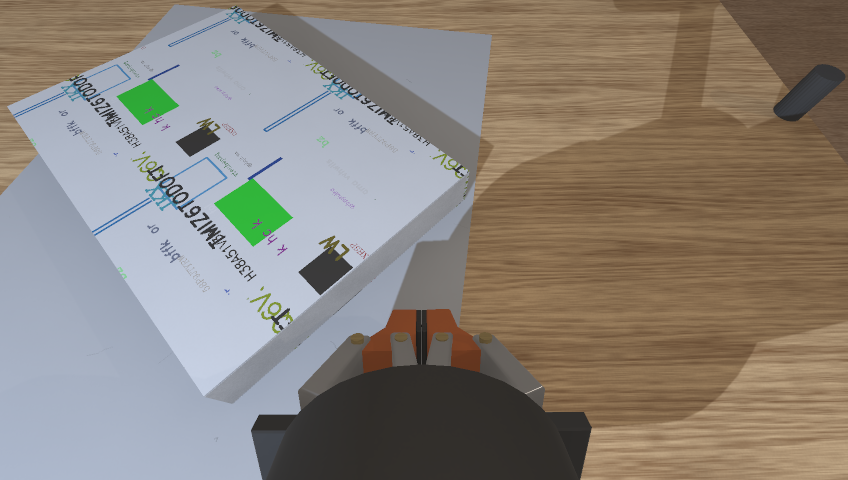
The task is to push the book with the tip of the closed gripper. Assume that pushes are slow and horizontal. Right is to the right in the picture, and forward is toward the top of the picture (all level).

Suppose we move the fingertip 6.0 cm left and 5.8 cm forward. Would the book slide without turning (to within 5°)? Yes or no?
Yes

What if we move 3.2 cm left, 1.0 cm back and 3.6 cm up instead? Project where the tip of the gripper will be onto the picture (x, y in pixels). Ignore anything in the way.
[318, 332]
